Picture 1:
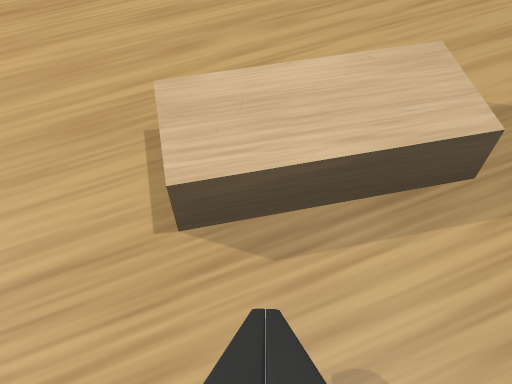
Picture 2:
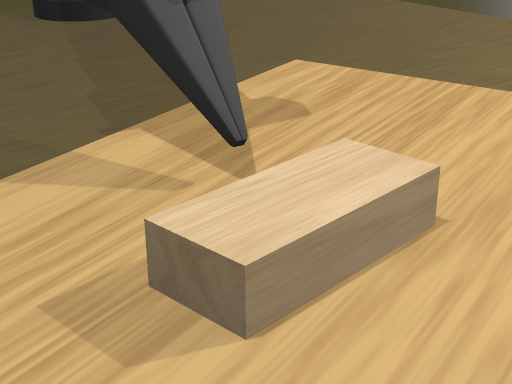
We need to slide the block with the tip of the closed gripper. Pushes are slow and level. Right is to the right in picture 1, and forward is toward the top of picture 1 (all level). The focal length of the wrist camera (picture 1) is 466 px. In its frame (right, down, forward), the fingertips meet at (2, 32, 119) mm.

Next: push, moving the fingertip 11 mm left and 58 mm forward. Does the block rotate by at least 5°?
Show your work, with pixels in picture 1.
The push goes from (265, 317) to (231, 146).
In picture 1, it goes mostly up.
The center of mass is at (317, 130). Projected to the push's height, it's at (319, 119).
The push's line passes left of the center of mass.
Pushing up, left of the center of mass, turns it clockwise.
Answer: Yes.

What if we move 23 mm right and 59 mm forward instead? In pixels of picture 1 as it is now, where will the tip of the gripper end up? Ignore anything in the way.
(332, 143)

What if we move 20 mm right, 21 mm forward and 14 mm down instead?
(330, 269)
